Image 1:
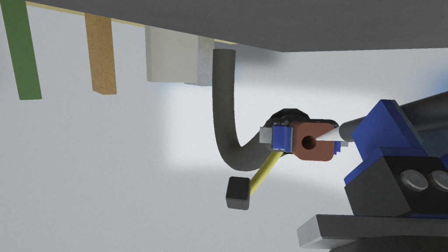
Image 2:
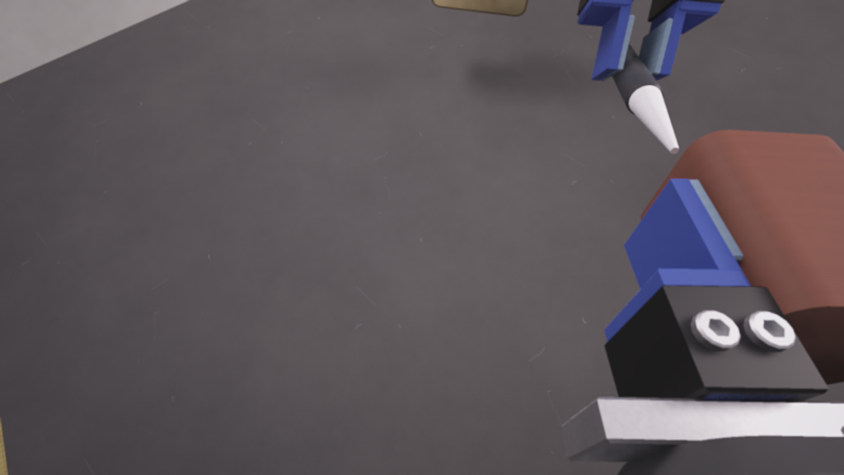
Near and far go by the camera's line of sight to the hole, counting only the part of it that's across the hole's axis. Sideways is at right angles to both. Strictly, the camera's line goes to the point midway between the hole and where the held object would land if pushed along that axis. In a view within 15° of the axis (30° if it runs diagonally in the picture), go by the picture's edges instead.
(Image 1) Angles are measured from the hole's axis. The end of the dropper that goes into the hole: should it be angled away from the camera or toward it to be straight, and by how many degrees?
Away from the camera, 4°
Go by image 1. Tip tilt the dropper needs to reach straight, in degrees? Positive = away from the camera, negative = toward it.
+4°
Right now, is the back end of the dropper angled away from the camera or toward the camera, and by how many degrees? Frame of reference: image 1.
Away from the camera, 4 degrees
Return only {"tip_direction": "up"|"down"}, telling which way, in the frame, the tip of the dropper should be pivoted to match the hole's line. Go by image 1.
{"tip_direction": "up"}
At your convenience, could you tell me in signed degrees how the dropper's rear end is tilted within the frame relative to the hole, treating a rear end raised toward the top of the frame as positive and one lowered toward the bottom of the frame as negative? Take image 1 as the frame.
+14°
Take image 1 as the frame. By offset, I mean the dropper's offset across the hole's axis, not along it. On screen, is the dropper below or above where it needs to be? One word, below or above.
above
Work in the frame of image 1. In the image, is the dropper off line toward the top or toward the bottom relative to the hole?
Toward the top
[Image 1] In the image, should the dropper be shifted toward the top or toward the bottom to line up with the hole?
Toward the bottom
